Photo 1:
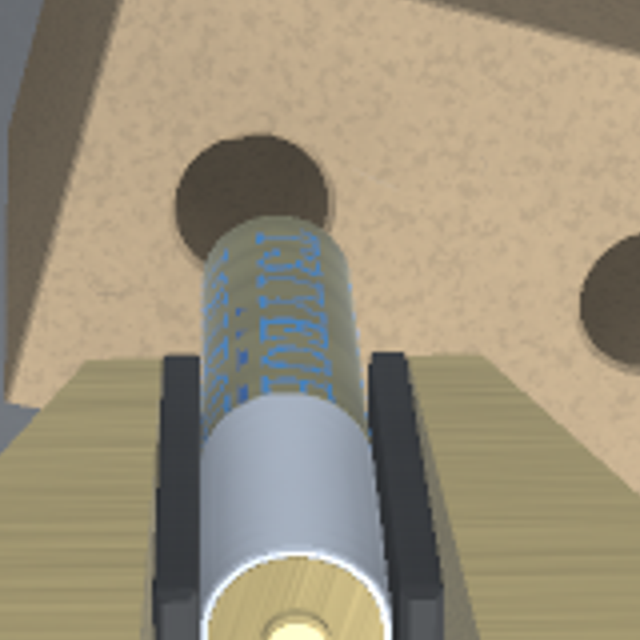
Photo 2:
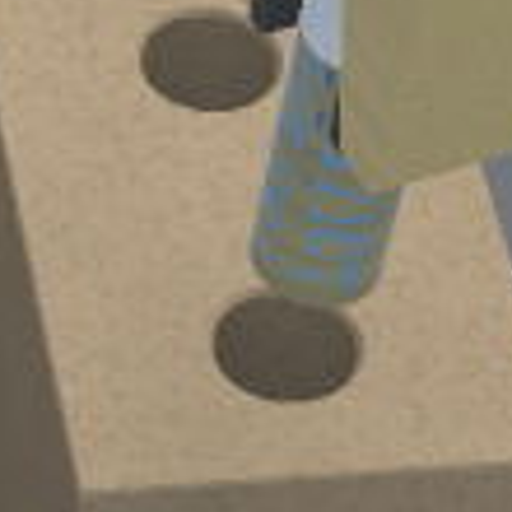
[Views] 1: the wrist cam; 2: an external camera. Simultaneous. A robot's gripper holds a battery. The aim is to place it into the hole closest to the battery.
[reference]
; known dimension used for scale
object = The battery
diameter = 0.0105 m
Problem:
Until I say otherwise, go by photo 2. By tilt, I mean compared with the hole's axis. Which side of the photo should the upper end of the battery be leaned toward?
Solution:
The left.
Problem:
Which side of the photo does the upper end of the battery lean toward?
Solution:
The right.
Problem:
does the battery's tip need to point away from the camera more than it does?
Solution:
no
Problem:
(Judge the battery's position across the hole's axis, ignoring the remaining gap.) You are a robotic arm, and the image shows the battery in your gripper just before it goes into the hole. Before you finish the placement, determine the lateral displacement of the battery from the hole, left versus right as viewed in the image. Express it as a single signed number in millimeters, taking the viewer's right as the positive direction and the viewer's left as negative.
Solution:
+1 mm
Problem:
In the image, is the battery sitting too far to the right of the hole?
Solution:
Yes
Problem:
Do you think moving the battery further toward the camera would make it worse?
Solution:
No
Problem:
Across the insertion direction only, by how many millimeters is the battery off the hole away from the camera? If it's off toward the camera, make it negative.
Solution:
+2 mm
